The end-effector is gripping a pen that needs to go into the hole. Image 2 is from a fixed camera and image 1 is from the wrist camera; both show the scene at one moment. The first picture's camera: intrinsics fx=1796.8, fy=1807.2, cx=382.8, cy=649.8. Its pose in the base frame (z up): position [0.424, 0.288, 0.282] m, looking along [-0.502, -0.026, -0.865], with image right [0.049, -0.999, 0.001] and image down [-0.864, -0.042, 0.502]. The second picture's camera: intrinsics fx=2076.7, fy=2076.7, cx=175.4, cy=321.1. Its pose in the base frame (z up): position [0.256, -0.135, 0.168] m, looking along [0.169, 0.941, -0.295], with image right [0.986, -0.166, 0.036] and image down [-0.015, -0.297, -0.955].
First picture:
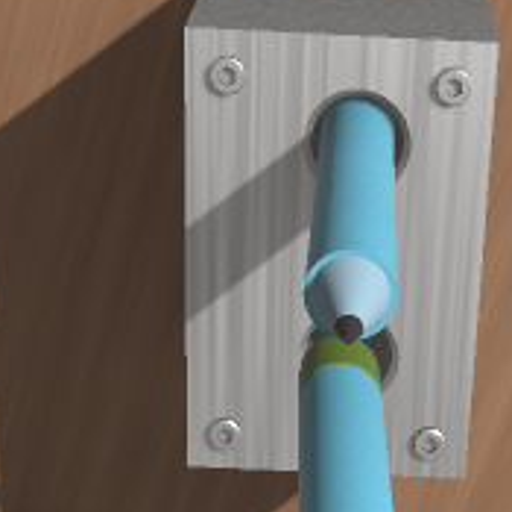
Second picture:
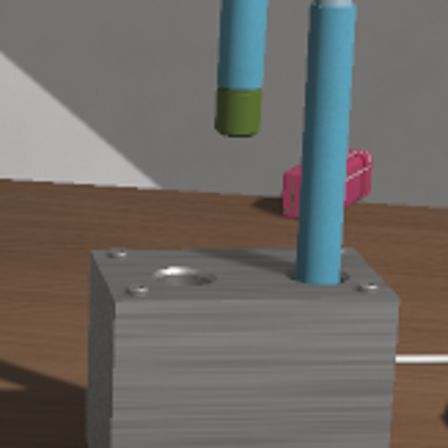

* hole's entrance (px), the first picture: (348, 358)
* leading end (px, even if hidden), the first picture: (338, 370)
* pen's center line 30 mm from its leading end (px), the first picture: (343, 474)
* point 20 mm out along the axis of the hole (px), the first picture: (345, 414)
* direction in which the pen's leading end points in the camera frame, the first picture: [-0.04, -0.50, 0.86]
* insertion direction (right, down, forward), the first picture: [0.00, -0.50, 0.86]
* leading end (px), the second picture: (237, 133)
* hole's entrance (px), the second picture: (184, 277)
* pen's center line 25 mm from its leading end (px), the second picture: (243, 16)
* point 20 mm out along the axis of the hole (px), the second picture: (187, 186)
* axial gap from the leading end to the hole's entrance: 31.3 mm
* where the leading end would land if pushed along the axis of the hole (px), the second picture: (230, 275)
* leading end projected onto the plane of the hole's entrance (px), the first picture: (343, 285)
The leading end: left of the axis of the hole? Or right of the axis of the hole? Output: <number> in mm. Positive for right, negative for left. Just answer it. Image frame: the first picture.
-1.1
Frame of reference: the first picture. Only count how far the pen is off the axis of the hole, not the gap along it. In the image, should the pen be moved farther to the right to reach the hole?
Yes
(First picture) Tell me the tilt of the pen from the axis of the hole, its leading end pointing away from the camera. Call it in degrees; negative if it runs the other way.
0
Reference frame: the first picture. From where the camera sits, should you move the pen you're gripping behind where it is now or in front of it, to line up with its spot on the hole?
Behind
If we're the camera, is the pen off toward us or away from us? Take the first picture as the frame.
toward us
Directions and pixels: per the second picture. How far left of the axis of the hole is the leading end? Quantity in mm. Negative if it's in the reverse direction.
-10.0
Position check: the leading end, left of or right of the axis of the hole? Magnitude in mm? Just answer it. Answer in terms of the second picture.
right, 10.0 mm
